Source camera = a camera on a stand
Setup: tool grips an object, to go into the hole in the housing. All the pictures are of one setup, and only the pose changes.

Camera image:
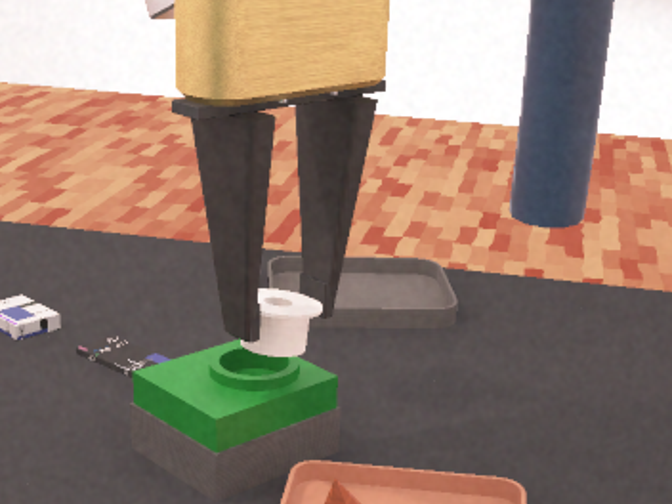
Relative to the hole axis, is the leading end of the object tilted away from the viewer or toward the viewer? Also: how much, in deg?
Toward, 4.8°
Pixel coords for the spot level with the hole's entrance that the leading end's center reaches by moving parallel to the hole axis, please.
(272, 377)
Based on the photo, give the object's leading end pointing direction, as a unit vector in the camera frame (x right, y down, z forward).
[-0.13, 0.92, 0.36]

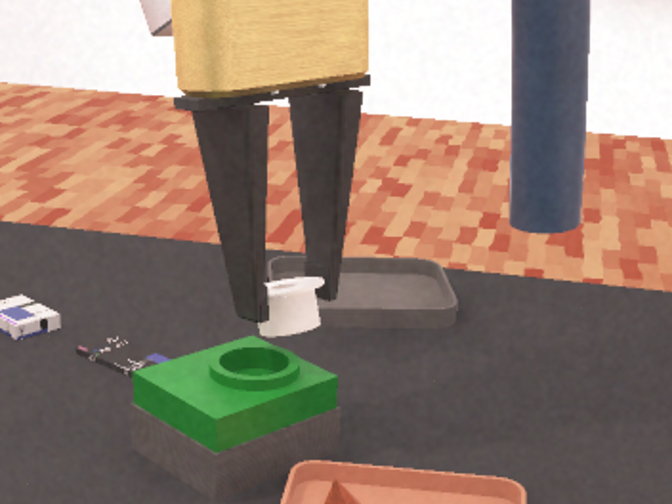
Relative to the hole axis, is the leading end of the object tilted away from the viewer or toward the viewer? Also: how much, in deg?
Toward, 11.2°
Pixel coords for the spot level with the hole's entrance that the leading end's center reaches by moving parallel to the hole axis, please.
(289, 346)
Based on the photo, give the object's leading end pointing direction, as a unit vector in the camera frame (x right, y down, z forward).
[0.16, 0.95, 0.27]

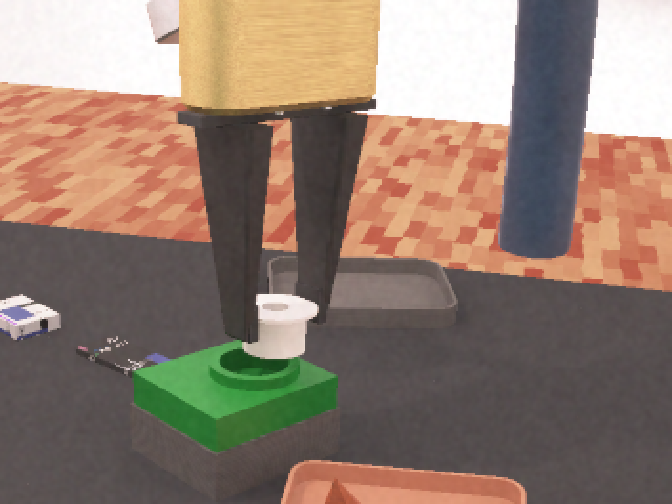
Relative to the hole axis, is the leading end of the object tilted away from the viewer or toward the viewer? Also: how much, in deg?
Toward, 3.1°
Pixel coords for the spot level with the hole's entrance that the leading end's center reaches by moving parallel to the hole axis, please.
(274, 354)
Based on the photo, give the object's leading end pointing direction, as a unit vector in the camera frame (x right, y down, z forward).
[-0.04, 0.92, 0.40]

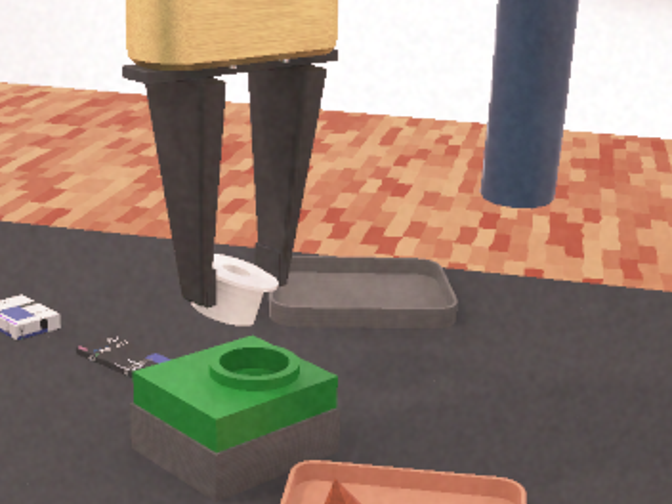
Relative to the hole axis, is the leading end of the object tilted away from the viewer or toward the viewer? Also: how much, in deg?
Toward, 3.8°
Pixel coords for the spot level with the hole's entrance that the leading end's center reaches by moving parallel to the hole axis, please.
(223, 363)
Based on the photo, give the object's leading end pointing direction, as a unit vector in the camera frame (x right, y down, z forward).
[-0.32, 0.88, 0.35]

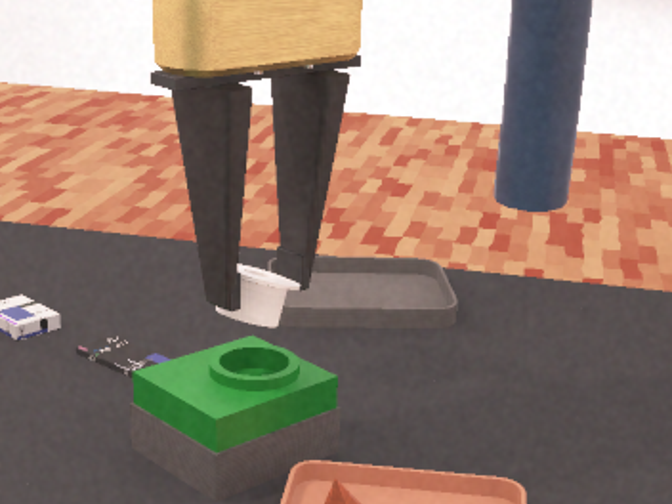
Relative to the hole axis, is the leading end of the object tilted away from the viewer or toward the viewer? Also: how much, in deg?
Toward, 12.7°
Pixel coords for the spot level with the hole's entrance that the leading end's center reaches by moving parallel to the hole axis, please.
(246, 363)
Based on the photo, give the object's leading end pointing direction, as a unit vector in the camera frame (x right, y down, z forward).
[-0.27, 0.94, 0.21]

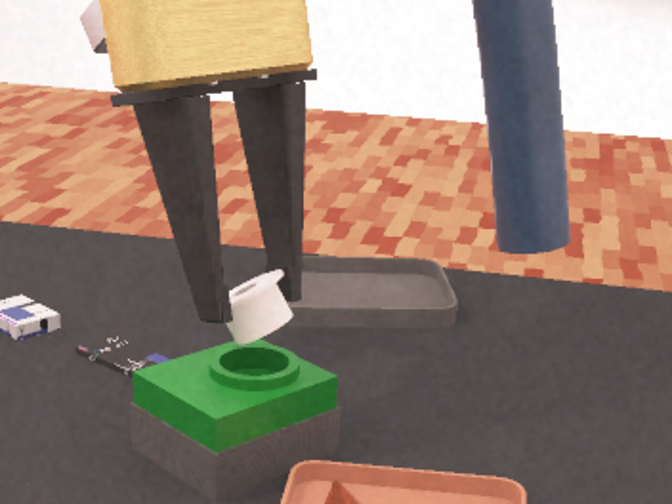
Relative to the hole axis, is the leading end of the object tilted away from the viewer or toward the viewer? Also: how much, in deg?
Toward, 10.3°
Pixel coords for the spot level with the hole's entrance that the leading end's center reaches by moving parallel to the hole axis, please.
(264, 357)
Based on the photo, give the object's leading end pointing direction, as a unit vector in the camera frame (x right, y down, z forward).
[0.45, 0.85, 0.28]

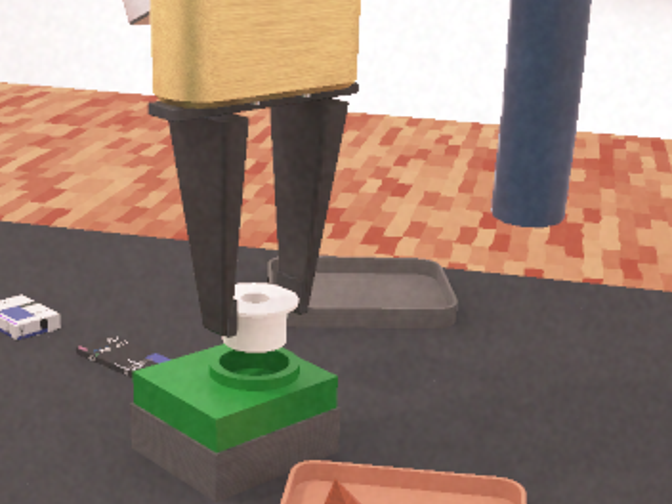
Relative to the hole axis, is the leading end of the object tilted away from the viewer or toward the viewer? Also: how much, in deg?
0.0°
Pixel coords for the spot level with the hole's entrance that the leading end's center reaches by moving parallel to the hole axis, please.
(254, 361)
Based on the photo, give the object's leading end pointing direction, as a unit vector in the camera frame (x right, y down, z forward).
[-0.04, 0.89, 0.45]

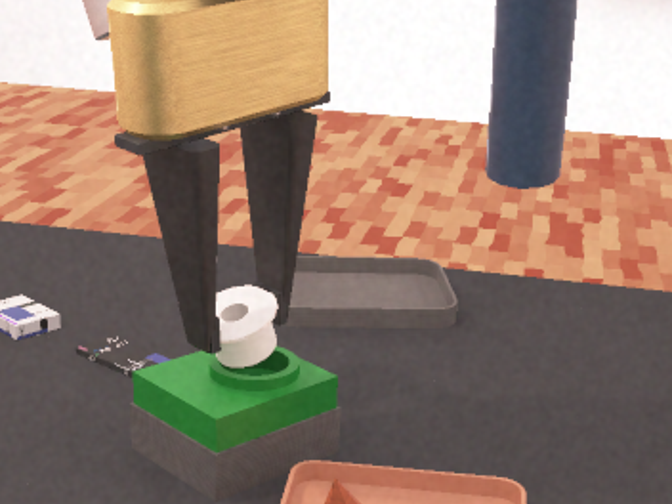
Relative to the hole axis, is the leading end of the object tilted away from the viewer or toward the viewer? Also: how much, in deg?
Away, 15.5°
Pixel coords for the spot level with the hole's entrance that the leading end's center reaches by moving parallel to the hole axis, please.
(246, 357)
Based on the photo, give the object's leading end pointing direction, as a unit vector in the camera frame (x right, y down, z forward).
[0.21, 0.72, 0.66]
